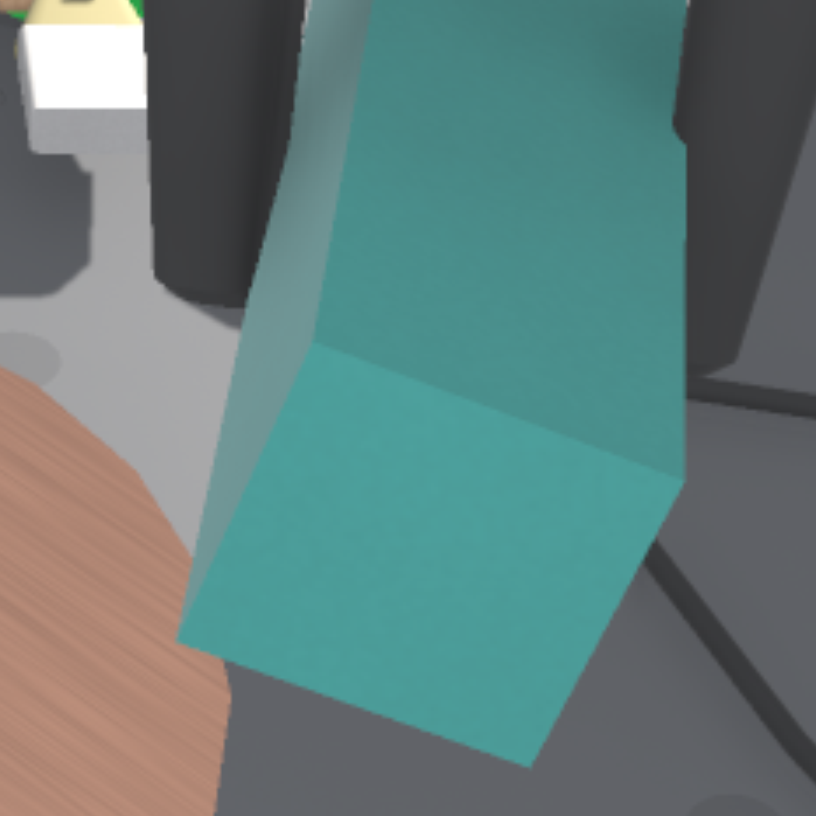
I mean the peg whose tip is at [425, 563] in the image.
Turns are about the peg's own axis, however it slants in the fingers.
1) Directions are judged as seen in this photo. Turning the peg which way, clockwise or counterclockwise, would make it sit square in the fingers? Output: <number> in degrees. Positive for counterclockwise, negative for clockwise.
16
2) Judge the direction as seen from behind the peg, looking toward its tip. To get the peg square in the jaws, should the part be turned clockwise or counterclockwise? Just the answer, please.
clockwise
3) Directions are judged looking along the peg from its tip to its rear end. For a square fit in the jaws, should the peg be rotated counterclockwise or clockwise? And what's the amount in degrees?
16 deg counterclockwise
